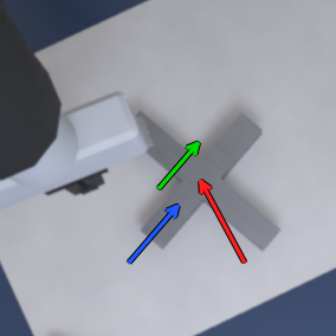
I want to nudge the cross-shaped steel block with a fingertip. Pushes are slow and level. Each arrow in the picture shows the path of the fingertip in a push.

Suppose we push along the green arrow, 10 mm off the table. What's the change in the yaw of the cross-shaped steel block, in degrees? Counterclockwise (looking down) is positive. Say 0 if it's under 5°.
-31
